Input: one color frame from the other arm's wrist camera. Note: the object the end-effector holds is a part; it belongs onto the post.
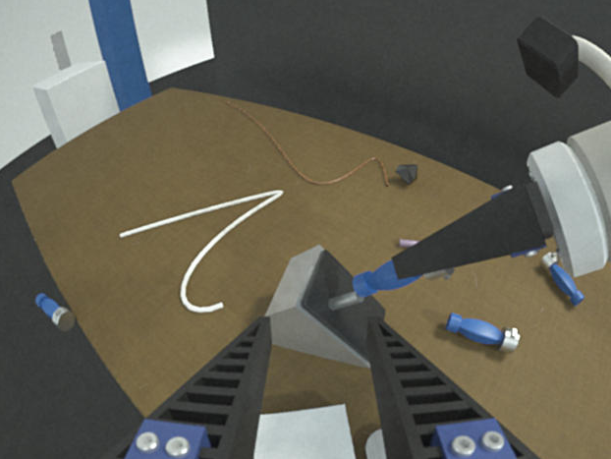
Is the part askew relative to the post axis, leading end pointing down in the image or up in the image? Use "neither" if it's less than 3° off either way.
neither
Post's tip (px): (360, 295)
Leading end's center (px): (360, 286)
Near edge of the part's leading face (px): (353, 288)
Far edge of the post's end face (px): (363, 294)
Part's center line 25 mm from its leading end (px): (389, 276)
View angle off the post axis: 54.8°
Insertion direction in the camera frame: [-0.70, 0.27, 0.66]
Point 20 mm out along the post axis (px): (383, 288)
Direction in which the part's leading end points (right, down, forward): [-0.67, 0.27, 0.69]
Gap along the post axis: 1.4 mm
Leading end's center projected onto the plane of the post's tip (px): (358, 286)
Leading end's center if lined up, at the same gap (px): (361, 295)
